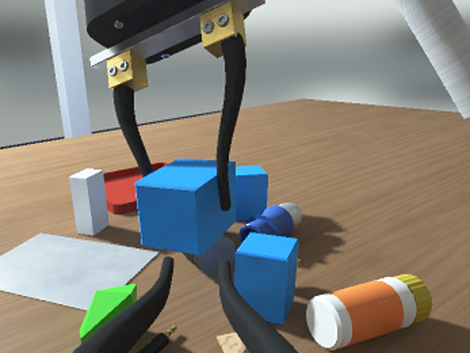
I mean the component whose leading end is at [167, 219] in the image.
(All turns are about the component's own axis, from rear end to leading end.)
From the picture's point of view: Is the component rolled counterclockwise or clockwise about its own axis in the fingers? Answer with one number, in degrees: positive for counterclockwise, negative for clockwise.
-17
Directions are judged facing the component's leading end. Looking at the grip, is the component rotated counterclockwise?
No
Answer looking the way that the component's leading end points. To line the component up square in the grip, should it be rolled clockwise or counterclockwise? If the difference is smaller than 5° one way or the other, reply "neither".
Clockwise
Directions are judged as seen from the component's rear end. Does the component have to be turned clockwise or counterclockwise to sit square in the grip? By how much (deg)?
Clockwise, 17°
